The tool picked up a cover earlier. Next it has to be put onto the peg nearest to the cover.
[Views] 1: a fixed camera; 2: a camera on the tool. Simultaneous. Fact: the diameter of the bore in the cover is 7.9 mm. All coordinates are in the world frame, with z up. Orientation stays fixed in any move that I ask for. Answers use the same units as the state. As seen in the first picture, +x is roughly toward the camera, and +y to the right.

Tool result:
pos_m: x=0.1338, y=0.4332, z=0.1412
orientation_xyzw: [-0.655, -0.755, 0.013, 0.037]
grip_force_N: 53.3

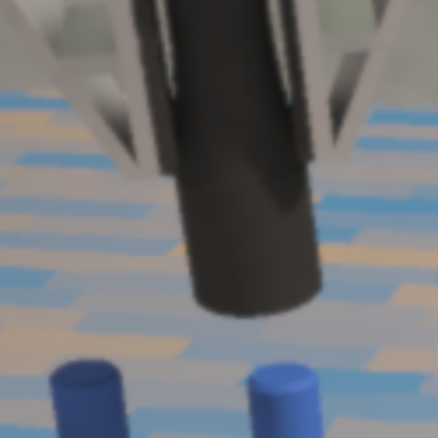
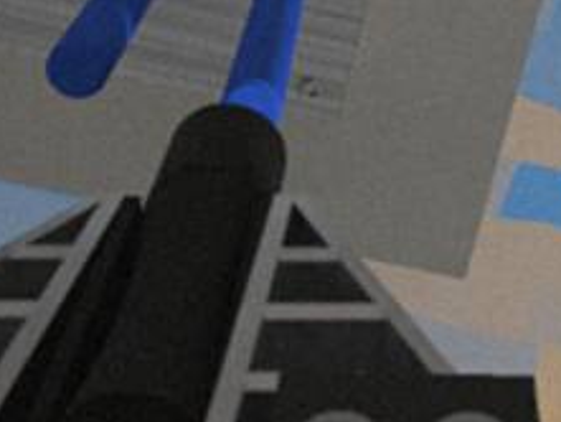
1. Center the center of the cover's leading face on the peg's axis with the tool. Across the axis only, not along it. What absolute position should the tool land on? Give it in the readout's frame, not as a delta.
x=0.1326, y=0.4345, z=0.1412
